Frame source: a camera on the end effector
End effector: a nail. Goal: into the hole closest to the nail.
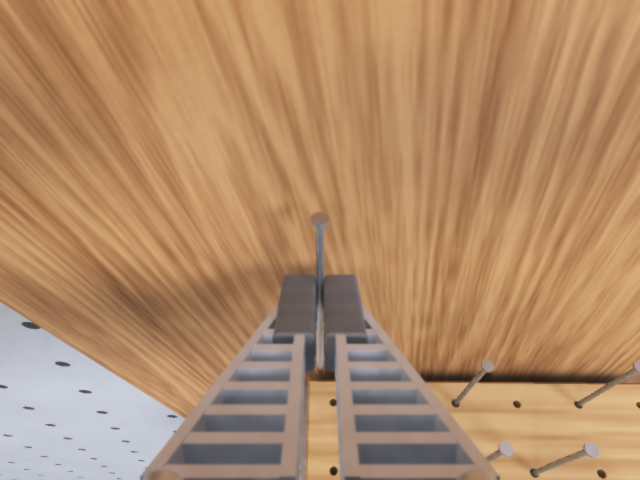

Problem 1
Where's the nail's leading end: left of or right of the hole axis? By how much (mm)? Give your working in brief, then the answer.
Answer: Tip at (319,369), hole at (333,402)
Gap along the axis ≈ 45.8 mm
Pushed straight in, it lands at (320,410)
Its miss has a component of 12.4 px left
Scale that way ≈ 2.5 px/mm
Offset = 12.4 / 2.5 = 5.0 mm
Answer: left, 5.0 mm

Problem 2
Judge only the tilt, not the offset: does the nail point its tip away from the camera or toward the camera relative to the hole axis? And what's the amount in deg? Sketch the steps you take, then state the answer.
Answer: If it were straight, the nail would be seen about 20° from end-on
It's seen about 28° from end-on
Its tail end leans 28 - 20 = 8° away from the camera, so its tip points toward the camera
Answer: toward, 8 degrees

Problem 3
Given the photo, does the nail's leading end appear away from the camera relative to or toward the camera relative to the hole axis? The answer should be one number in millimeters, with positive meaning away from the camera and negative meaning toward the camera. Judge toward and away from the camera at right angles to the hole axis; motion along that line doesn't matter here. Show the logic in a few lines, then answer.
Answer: Tip at (319,369), hole at (333,402)
Gap along the axis ≈ 45.8 mm
Pushed straight in, it lands at (320,410)
Its miss has a component of 8.8 px toward the camera
Scale that way ≈ 2.58 px/mm
Offset = 8.8 / 2.58 = 3.4 mm
Answer: -3.4
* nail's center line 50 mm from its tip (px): (319,262)
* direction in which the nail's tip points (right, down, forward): [0.00, 0.70, 0.71]
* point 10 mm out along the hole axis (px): (333,394)
